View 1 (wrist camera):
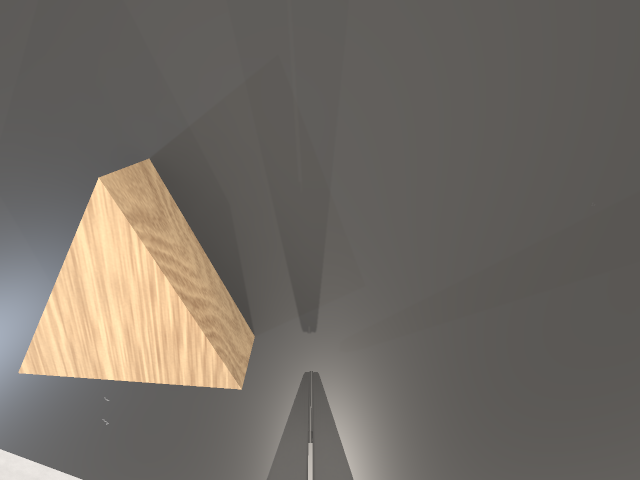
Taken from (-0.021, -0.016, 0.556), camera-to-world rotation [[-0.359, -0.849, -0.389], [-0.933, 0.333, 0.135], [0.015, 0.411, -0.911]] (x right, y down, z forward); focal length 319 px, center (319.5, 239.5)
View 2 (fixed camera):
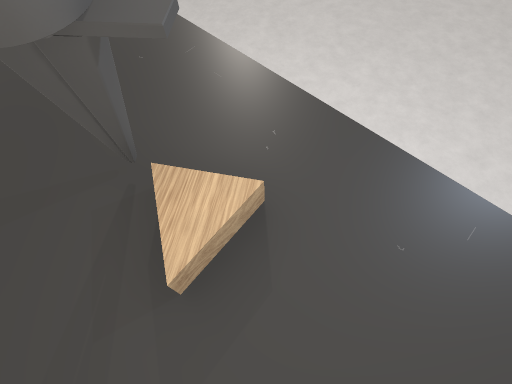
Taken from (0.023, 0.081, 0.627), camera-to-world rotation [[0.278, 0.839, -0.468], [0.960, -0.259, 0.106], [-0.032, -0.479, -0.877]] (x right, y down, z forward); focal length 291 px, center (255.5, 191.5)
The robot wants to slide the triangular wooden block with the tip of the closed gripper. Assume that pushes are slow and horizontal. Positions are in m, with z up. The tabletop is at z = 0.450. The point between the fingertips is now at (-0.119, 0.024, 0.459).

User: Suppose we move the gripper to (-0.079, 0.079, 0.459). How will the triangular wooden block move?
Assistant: It slides along with almost no turn.

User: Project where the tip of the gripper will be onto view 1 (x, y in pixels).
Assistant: (142, 344)
